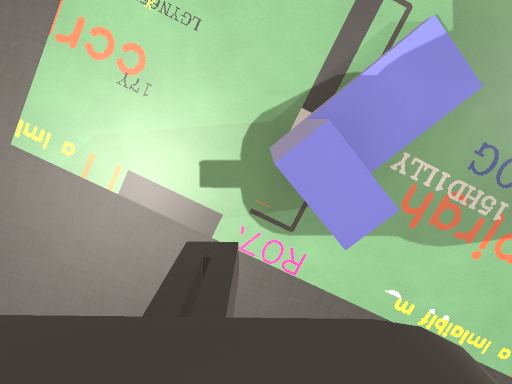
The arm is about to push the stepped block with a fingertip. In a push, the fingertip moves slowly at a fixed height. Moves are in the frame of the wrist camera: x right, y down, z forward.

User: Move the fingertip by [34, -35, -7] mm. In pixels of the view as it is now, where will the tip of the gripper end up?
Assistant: [304, 167]

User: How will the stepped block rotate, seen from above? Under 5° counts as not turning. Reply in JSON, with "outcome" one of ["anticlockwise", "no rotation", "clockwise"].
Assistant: {"outcome": "clockwise"}
